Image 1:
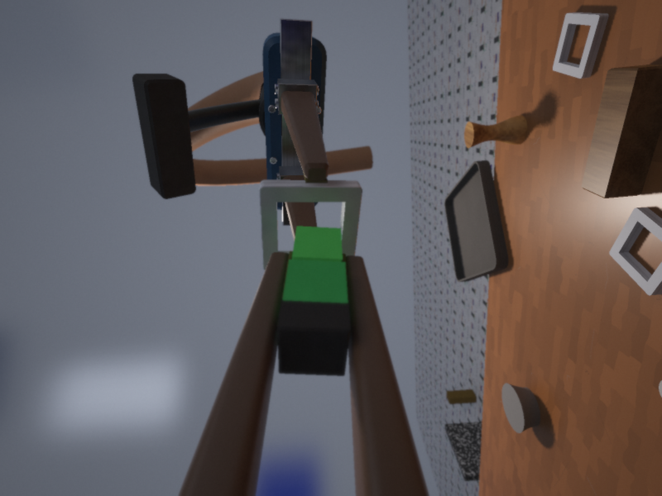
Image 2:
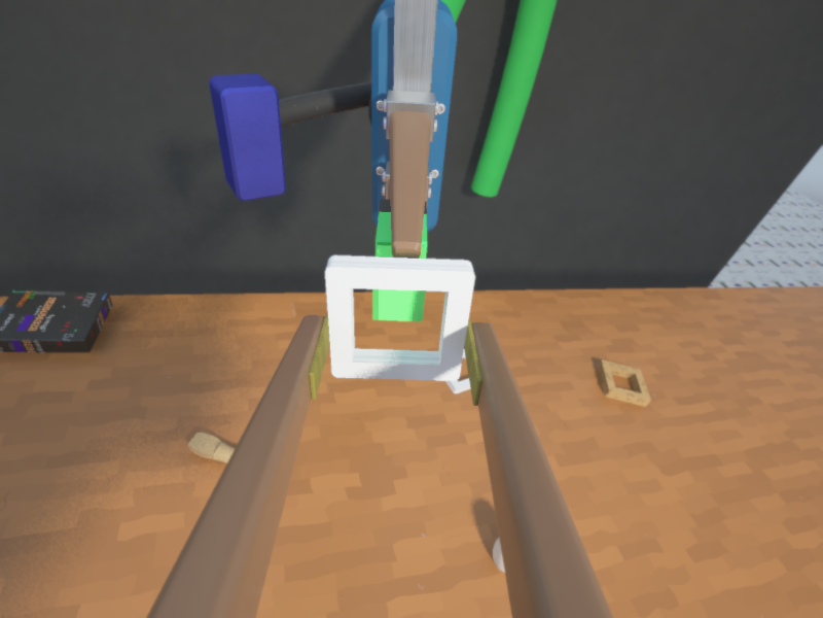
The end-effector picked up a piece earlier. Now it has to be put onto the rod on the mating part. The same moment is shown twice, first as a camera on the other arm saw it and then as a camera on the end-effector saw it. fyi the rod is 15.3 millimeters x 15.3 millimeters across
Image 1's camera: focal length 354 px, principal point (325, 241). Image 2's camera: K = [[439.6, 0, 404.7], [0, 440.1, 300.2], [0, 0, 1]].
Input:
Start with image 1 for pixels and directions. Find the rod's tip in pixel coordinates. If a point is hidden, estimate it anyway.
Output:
(318, 242)
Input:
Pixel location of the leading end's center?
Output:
(310, 231)
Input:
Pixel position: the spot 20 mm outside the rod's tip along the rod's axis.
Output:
(319, 216)
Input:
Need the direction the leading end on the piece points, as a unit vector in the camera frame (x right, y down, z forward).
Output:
[0.11, 0.53, -0.84]
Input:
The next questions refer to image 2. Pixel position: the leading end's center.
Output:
(398, 315)
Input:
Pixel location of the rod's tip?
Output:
(398, 306)
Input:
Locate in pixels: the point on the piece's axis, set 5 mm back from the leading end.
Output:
(398, 326)
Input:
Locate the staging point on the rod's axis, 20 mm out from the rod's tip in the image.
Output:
(396, 356)
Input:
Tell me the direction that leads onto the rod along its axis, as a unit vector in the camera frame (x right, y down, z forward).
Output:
[0.02, -0.65, 0.76]
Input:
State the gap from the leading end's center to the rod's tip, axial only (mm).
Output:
7.6 mm
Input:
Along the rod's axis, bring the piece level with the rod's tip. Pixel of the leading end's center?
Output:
(399, 298)
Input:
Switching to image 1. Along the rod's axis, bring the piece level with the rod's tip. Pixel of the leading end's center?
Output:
(309, 242)
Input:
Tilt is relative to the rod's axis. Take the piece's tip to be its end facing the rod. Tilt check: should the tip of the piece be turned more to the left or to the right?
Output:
left
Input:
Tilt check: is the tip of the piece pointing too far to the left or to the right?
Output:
right
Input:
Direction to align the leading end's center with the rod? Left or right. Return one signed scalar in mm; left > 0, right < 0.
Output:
-3.1
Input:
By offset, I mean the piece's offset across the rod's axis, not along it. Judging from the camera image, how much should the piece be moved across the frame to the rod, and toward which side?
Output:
3.1 mm toward the right
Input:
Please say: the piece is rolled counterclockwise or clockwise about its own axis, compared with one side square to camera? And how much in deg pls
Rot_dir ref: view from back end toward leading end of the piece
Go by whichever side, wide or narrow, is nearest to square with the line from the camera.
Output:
Counterclockwise, 9°
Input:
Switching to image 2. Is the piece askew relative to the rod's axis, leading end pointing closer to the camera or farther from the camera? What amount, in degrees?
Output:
Farther, 7°
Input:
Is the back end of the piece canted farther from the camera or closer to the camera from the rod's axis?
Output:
Closer
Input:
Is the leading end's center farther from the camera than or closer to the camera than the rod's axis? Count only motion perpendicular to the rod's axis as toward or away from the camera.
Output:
Closer
